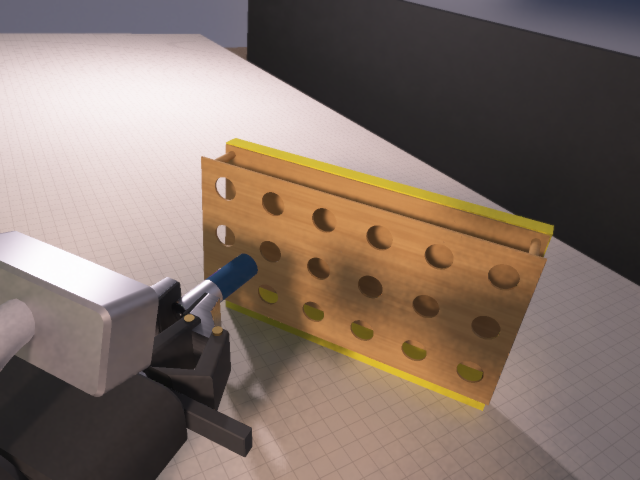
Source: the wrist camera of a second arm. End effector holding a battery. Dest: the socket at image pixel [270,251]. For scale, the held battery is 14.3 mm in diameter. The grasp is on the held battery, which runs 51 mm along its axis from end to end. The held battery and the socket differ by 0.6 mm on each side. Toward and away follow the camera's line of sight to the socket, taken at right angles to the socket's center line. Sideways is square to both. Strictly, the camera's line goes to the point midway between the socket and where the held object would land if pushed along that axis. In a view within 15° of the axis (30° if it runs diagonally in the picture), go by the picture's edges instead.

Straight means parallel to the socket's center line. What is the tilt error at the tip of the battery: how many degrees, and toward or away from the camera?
9.3° toward the camera

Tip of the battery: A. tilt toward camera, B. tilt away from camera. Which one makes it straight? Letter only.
B

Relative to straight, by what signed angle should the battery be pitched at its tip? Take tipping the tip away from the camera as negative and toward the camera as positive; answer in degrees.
-9.3°

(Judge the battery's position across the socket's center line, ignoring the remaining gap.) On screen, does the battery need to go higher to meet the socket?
No

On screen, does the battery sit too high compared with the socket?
Yes

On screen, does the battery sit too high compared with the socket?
Yes

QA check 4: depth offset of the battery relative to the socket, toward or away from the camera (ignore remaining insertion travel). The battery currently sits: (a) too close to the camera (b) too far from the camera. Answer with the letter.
a

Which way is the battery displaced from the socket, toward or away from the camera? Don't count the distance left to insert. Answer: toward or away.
toward

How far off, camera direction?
13.4 mm too close to the camera.
